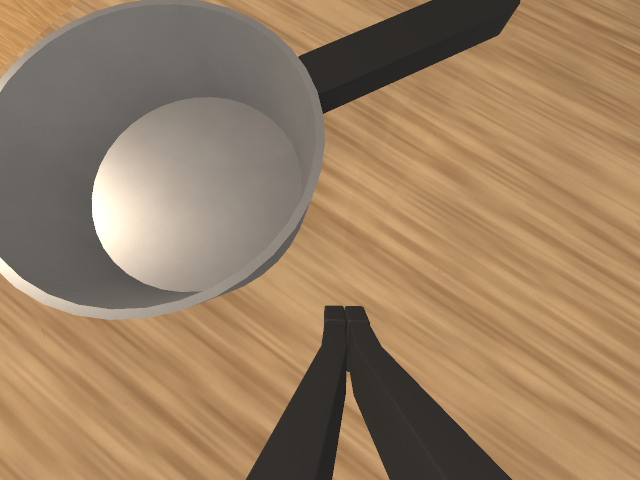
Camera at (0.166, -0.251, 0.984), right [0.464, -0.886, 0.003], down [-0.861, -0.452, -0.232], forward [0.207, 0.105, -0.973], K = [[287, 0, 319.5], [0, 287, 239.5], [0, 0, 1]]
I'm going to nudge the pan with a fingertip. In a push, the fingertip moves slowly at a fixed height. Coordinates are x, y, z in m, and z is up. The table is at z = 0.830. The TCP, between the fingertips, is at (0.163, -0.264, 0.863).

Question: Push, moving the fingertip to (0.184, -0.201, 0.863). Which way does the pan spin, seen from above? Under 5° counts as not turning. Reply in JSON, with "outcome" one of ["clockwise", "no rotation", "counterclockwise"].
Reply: {"outcome": "no rotation"}

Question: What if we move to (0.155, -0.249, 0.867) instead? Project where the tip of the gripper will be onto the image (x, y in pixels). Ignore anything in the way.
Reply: (301, 329)

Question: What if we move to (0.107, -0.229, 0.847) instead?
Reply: (210, 407)
